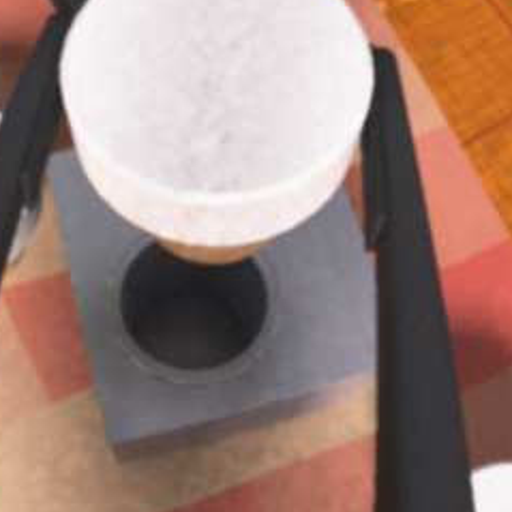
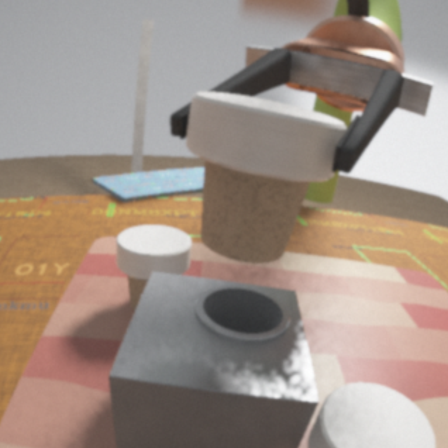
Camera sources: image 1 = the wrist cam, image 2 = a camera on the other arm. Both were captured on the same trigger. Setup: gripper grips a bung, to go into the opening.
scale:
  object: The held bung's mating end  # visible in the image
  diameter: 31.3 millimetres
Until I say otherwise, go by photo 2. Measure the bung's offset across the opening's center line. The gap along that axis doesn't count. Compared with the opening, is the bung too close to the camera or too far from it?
Too close
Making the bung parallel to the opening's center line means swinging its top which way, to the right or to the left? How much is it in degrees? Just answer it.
Left, 2 degrees
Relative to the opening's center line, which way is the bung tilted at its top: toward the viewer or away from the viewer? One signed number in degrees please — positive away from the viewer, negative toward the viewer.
-2
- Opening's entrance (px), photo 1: (194, 298)
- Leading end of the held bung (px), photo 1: (213, 193)
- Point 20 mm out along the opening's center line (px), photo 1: (198, 269)
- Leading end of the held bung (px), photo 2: (242, 241)
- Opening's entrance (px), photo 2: (243, 309)
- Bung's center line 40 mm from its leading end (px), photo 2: (267, 119)
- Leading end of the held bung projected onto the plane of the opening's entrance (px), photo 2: (229, 321)
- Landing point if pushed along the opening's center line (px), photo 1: (204, 251)
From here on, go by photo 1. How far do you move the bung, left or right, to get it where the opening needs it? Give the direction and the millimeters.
0.7 mm left
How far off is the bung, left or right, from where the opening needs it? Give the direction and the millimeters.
0.7 mm right
